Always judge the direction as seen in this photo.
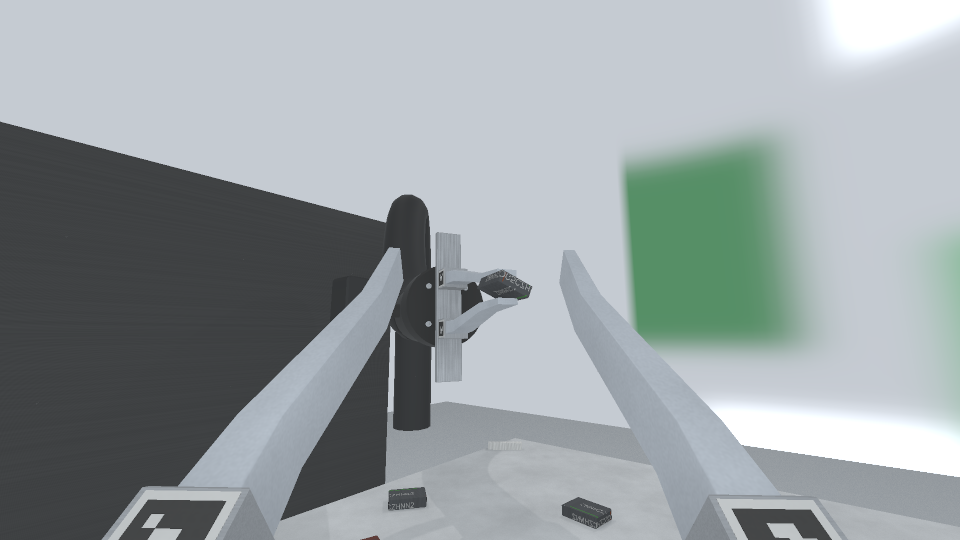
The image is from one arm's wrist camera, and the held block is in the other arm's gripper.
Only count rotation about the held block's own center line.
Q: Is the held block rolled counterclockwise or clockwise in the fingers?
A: clockwise
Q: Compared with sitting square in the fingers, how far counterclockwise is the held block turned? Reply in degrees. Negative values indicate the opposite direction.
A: -25
